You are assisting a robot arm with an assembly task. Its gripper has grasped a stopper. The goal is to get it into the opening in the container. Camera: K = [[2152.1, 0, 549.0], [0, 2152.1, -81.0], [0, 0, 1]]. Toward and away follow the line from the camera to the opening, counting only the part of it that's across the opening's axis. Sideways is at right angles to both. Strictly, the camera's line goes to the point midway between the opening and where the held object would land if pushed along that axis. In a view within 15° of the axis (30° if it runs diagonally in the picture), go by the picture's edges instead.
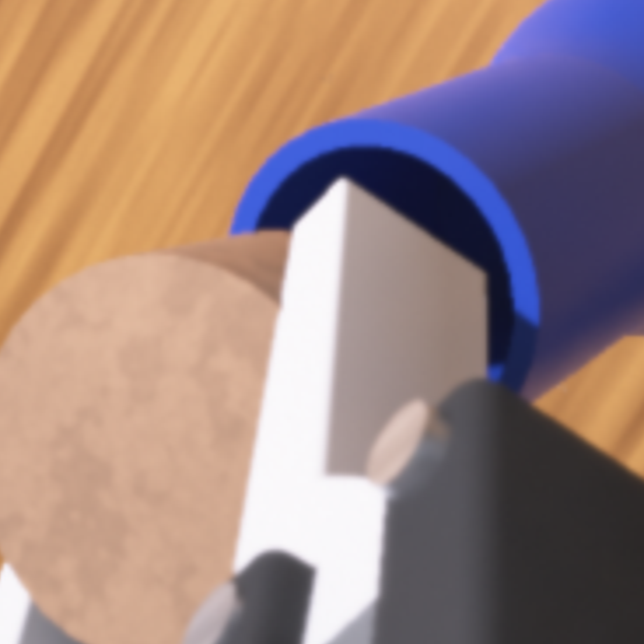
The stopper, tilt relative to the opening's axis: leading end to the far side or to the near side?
far side

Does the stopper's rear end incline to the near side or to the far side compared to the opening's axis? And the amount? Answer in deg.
9° to the near side

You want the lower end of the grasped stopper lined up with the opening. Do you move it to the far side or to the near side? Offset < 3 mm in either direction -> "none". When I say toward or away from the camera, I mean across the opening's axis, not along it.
none
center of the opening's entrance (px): [376, 294]
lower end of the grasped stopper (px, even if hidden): [366, 359]
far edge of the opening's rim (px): [266, 355]
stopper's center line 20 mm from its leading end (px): [265, 408]
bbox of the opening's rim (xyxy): [247, 145, 513, 441]
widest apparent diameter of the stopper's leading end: 248 px
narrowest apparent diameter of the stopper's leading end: 226 px
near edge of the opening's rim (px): [493, 229]
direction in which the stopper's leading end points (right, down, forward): [0.28, 0.02, 0.96]
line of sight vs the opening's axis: 32°
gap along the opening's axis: 7 mm
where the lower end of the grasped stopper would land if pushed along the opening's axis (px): [404, 337]
